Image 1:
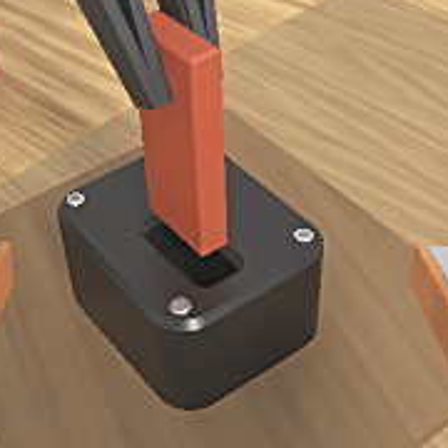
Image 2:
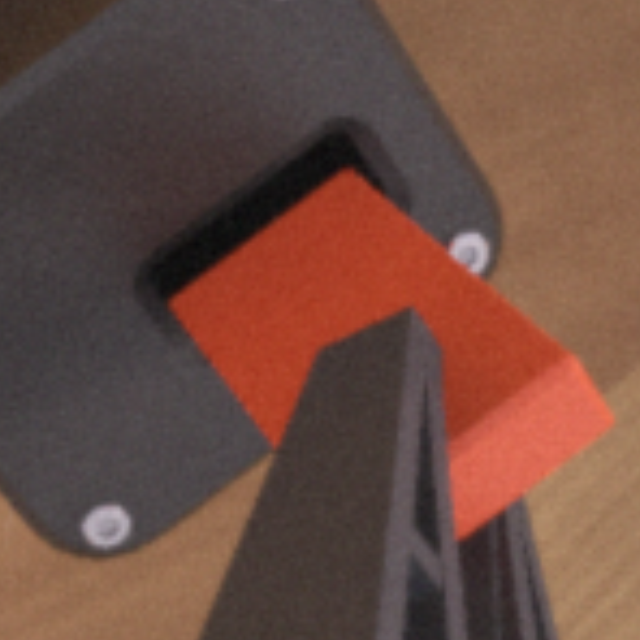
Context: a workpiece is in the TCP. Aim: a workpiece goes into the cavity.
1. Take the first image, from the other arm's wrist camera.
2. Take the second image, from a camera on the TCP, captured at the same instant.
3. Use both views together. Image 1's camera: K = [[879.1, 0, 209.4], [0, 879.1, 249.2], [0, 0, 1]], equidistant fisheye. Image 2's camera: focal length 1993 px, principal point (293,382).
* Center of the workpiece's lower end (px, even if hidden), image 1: (187,226)
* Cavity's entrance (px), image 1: (189,244)
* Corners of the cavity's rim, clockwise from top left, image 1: (142,226), (177,208), (239,264), (203,284)
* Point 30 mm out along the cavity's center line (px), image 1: (181,125)
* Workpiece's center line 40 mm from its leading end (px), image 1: (175,56)
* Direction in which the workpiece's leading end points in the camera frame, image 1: [0.04, 0.72, 0.70]
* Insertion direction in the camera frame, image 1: [0.04, 0.72, 0.70]
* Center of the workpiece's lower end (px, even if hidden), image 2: (275,260)
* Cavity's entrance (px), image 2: (275,243)
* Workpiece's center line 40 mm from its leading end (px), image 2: (453,449)
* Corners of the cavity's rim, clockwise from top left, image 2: (145,279), (348,127), (401,208), (204,356)
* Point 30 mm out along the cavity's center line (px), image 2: (397,369)
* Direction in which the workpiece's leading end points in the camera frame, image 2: [-0.30, -0.36, 0.88]
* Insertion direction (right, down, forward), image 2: [-0.30, -0.36, 0.88]
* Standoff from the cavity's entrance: 3.9 mm
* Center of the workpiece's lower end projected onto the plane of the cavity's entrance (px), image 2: (262,246)
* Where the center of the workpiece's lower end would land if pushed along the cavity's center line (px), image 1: (188,240)
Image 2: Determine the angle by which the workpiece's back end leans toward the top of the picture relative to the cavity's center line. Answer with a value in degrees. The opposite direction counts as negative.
0
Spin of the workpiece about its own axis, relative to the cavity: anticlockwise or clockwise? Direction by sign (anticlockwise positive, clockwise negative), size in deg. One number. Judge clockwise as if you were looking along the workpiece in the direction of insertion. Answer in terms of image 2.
0
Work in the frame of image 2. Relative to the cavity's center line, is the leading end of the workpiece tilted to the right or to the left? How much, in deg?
0°
